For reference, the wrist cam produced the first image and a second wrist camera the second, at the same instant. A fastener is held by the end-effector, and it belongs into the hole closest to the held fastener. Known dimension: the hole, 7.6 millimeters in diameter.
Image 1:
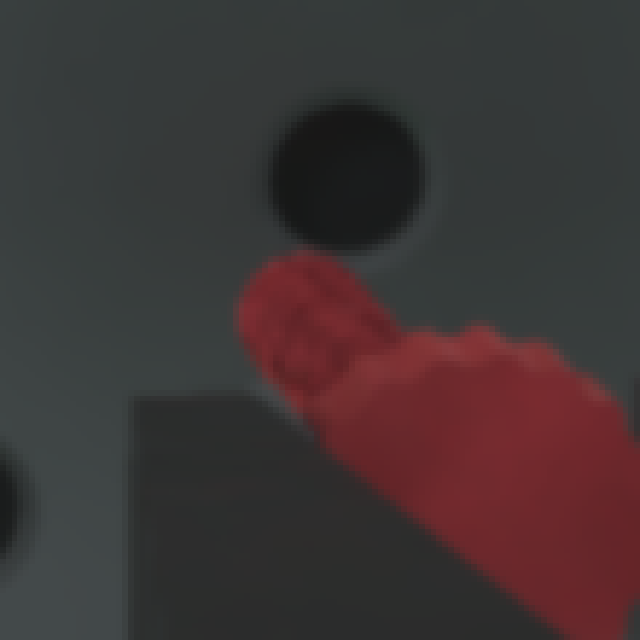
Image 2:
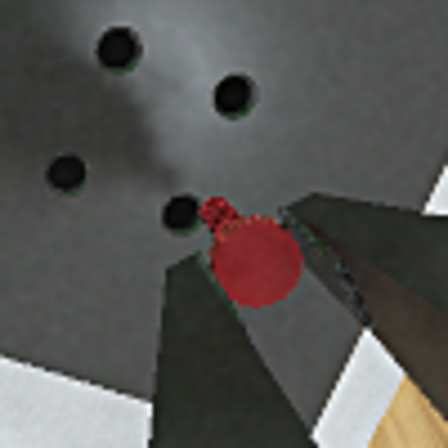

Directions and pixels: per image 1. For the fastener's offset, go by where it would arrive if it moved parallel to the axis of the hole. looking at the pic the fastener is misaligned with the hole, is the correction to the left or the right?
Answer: to the right
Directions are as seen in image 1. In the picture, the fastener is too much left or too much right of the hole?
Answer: Too much left
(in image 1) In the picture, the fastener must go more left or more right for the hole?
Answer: More right
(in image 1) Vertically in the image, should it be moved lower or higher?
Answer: Higher
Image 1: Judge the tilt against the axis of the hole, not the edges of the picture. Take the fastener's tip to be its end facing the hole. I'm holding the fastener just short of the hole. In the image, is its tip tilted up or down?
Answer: Up
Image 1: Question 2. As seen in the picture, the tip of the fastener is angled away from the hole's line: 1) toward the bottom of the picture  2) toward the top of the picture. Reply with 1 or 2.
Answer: 2
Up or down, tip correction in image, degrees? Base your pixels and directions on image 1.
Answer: Down 5°
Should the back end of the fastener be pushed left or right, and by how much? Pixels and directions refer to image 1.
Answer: Left, 7°
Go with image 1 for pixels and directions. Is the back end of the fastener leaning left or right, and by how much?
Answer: Right, 7°
